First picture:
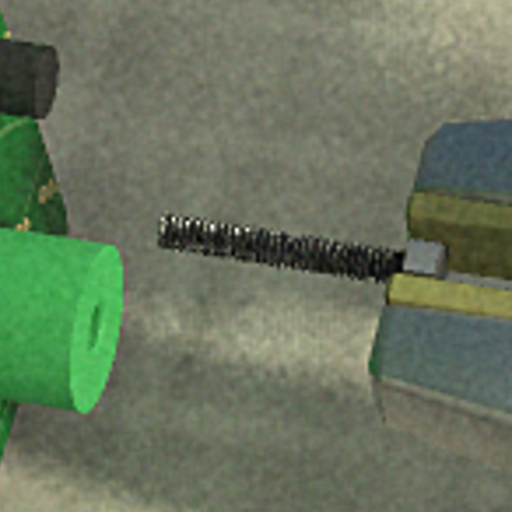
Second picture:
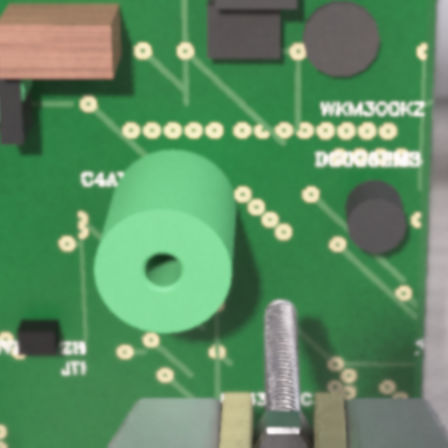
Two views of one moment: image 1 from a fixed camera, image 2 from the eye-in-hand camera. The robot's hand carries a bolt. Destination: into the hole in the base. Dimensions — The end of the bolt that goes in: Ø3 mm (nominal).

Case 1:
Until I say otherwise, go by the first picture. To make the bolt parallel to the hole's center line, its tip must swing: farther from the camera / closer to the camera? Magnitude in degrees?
1 deg farther

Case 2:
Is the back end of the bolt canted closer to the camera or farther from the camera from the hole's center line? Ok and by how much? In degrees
1 deg farther

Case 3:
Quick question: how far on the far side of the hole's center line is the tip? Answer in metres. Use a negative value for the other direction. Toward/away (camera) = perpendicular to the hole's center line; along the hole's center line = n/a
0.0081
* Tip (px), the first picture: (162, 230)
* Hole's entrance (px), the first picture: (97, 328)
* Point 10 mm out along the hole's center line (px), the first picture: (226, 349)
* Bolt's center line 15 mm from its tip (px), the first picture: (351, 260)
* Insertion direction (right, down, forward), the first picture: [-0.98, -0.15, 0.14]
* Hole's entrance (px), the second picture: (162, 271)
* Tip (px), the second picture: (280, 313)
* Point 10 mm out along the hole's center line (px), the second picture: (153, 324)
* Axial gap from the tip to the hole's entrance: 0.0016 m
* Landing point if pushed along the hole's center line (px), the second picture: (280, 304)
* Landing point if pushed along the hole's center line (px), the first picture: (142, 227)

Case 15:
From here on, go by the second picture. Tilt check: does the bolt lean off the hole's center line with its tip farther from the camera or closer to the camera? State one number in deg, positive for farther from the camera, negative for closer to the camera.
-1

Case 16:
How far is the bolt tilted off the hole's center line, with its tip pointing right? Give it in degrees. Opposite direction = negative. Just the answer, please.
-1
